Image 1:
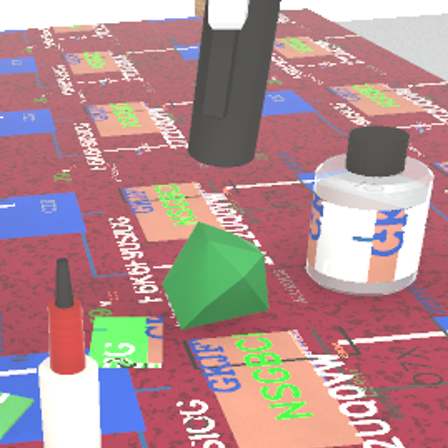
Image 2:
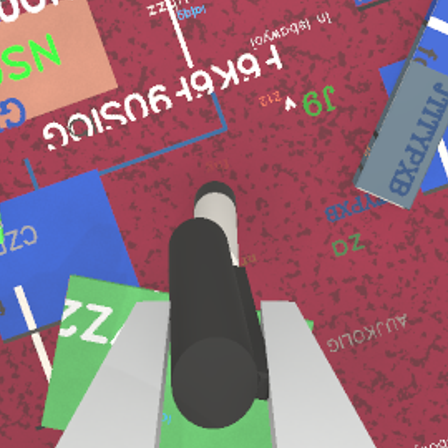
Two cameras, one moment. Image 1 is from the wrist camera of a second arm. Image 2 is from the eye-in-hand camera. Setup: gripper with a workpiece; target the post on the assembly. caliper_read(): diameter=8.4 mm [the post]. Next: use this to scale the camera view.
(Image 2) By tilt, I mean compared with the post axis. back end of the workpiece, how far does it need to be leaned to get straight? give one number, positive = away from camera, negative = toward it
+6°
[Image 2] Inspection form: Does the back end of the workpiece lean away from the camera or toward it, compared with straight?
The back end leans 6° toward the camera.
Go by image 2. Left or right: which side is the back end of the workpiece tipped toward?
Right
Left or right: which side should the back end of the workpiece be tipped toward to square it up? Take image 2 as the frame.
Left
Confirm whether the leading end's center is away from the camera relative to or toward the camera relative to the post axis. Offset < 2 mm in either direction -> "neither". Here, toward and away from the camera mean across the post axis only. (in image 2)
Toward
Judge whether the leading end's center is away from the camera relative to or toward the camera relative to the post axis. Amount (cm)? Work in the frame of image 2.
Toward, 3.3 cm
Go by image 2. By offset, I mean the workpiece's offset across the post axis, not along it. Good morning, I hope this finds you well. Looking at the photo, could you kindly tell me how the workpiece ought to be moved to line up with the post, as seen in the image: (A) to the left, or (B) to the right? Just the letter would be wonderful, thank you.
B
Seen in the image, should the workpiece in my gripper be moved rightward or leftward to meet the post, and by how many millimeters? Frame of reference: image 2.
Rightward, 4 mm
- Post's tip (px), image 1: [62, 260]
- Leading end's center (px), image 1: [220, 153]
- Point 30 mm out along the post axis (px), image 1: [54, 120]
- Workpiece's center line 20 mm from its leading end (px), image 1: [235, 49]
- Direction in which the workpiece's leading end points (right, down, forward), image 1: [-0.03, 0.78, 0.62]
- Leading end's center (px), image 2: [198, 248]
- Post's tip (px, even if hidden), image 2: [214, 329]
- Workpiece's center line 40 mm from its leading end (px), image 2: [210, 348]
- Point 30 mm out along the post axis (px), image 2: [213, 419]
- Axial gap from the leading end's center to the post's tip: 2.3 cm
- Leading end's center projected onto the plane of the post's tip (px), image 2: [200, 199]
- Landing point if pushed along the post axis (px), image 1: [216, 262]
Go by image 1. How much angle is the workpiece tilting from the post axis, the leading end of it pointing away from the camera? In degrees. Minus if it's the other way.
+5
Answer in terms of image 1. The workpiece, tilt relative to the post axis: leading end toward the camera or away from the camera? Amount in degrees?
Away, 5°
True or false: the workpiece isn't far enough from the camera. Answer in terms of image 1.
True
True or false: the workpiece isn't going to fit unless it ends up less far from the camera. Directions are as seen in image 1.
False
